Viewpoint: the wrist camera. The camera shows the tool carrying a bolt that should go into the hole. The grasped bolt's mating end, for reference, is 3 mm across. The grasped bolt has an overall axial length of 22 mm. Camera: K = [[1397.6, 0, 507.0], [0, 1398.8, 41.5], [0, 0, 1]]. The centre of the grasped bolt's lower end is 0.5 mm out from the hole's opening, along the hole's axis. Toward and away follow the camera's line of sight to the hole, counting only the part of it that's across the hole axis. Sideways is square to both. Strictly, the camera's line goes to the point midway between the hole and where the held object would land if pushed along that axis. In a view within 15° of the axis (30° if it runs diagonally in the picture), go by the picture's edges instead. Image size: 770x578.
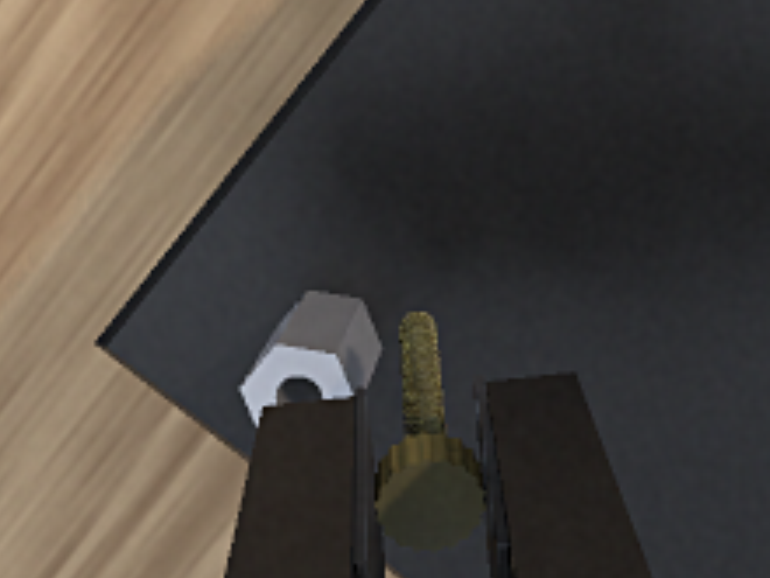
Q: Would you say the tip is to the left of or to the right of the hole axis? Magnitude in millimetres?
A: Right, 6.5 mm
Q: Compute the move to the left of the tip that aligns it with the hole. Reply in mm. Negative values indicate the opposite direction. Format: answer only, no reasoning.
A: 6.5
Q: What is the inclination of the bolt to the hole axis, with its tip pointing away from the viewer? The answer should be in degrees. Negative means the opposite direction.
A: -6
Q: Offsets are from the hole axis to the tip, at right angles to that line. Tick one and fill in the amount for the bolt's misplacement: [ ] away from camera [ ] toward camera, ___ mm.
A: Toward camera, 9.8 mm
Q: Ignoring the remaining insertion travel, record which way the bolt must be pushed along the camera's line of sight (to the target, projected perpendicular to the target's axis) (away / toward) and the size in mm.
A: Away, 9.8 mm
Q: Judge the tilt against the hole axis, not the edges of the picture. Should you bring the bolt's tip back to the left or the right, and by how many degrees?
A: The right, 12°
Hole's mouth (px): [299, 398]
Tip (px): [417, 326]
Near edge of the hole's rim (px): [307, 377]
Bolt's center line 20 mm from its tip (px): [429, 483]
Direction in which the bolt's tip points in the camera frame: [-0.10, -0.33, 0.94]
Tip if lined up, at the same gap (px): [298, 400]
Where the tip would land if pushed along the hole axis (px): [418, 324]
